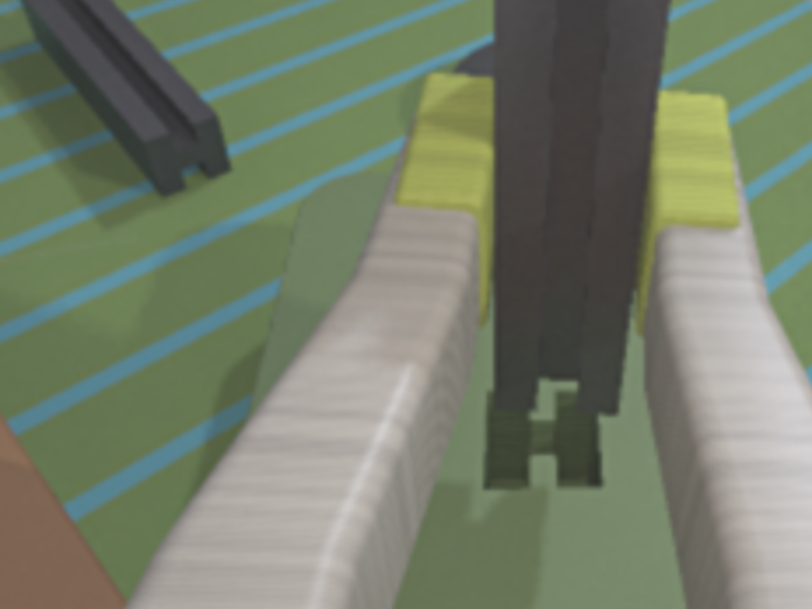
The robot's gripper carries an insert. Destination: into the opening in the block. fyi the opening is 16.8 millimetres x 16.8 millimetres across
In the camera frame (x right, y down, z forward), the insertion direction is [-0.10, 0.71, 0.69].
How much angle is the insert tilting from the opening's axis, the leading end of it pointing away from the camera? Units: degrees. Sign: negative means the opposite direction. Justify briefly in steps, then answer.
Leading end at (559, 367)
30 mm back along its center line: (571, 182)
If it were straight, that would be at (570, 197)
The difference has a component of 15.3 px further from the camera
At about 6.02 px/mm, that's 15.3 / 6.02 = 2.5 mm
Its upper end leans asin(2.5 / 30) = 5° that way, so its leading end points nearer to the camera
Answer: -5
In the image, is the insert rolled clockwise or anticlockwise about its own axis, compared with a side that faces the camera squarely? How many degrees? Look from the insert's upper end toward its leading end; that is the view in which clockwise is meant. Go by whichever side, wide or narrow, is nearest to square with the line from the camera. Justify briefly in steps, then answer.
Across its leading end, its midline runs from (499, 363) to (618, 370)
Square to the camera, that would run from (499, 363) to (618, 370)
So it's rolled about 0°
Answer: 0 degrees
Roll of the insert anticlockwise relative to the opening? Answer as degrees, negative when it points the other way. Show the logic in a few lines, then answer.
Across its leading end, its midline runs from (499, 363) to (618, 370)
Matched to the opening, that would run from (499, 367) to (618, 366)
So it's rolled about 4° clockwise
Answer: -4
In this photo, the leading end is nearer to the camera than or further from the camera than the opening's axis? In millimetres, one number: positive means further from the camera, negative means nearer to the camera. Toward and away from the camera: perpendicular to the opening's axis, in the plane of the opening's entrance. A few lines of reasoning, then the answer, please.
Leading end at (559, 367), opening at (542, 437)
Gap along the axis ≈ 18.9 mm
Pushed straight in, it lands at (553, 447)
Its miss has a component of 9.8 px nearer to the camera
Scale that way ≈ 5.87 px/mm
Offset = 9.8 / 5.87 = 1.7 mm
Answer: -1.7
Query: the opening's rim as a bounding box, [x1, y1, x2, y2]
[482, 390, 602, 489]
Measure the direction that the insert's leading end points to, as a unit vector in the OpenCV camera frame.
[-0.10, 0.77, 0.63]
